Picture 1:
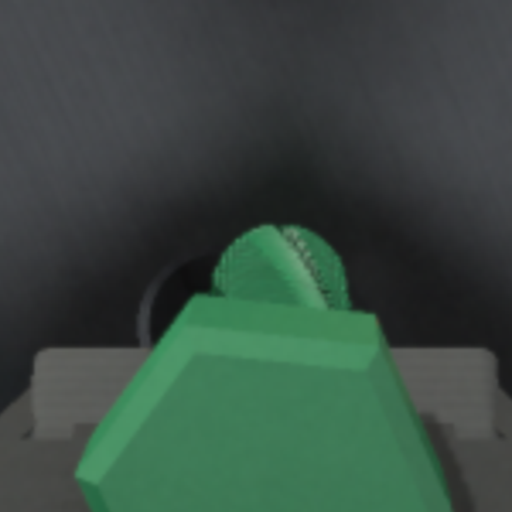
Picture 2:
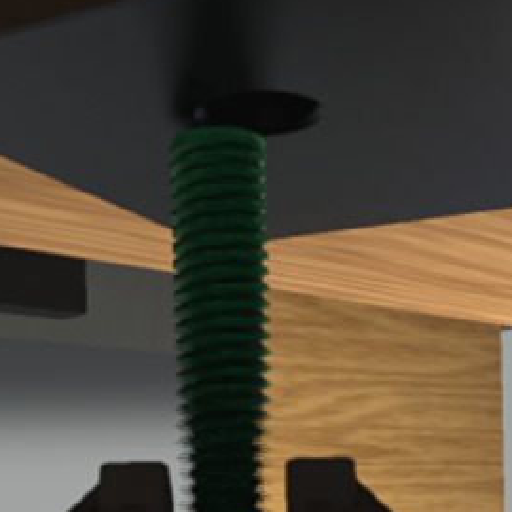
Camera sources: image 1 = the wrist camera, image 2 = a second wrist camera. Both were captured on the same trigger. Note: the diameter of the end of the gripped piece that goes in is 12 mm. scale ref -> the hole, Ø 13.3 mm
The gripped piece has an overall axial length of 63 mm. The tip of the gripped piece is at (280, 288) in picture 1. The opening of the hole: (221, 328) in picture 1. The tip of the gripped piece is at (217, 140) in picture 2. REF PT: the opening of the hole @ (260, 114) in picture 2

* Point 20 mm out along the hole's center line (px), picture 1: (210, 381)
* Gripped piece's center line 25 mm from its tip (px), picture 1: (275, 352)
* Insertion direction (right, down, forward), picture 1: [0.00, -0.25, 0.97]
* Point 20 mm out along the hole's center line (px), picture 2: (264, 288)
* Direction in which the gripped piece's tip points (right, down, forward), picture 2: [-0.02, -1.00, 0.00]
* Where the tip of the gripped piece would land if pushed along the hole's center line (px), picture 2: (217, 127)
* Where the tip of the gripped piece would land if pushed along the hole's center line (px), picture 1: (280, 285)
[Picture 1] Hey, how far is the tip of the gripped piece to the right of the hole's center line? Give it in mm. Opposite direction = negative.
+5.2
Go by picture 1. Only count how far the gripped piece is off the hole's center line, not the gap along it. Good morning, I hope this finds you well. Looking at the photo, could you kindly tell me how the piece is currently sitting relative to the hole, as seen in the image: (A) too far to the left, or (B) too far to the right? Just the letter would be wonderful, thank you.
B
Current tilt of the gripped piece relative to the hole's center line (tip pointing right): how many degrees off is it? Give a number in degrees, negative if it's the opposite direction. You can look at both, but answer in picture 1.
0
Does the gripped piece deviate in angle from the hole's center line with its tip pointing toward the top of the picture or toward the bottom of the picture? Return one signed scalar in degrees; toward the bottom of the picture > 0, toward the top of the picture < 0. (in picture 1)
0
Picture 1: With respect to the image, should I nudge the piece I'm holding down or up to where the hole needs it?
down
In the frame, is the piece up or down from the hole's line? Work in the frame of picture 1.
It's up from the line in the frame.
